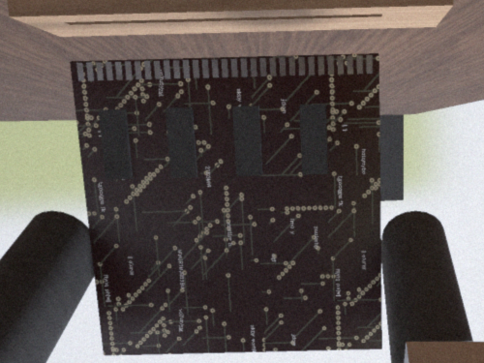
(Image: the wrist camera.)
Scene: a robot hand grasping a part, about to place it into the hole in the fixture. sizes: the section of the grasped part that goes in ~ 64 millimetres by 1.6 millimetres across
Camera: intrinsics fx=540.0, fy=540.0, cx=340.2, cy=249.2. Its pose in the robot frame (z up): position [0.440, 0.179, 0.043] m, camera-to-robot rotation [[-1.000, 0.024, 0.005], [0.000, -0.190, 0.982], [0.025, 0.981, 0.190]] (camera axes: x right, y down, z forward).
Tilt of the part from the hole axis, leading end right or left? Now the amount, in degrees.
0 degrees
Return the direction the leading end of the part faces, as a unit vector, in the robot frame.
[0.00, 0.00, -1.00]
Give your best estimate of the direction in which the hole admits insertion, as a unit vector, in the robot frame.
[0.00, 0.00, -1.00]
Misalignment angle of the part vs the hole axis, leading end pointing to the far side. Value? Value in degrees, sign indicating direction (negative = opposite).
0
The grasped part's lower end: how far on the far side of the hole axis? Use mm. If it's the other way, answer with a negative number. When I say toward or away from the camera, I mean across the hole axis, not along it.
-0.1
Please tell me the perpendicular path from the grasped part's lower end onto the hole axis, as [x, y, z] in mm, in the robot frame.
[-0.3, 0.2, 0.0]
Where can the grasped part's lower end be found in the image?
(225, 57)
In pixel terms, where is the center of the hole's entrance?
(224, 19)
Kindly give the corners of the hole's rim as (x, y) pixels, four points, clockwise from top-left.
(65, 22), (381, 14), (380, 16), (71, 24)
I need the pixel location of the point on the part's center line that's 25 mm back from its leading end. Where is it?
(232, 178)
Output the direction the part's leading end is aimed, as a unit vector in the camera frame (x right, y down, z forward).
[-0.02, -0.98, -0.19]
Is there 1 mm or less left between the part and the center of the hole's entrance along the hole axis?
no
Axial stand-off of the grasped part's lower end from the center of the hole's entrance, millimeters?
7.5 mm
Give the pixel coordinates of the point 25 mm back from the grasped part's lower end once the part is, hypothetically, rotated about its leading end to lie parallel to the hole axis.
(232, 178)
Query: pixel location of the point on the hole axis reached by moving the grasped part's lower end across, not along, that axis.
(226, 57)
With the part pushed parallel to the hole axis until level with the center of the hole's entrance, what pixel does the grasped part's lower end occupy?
(222, 19)
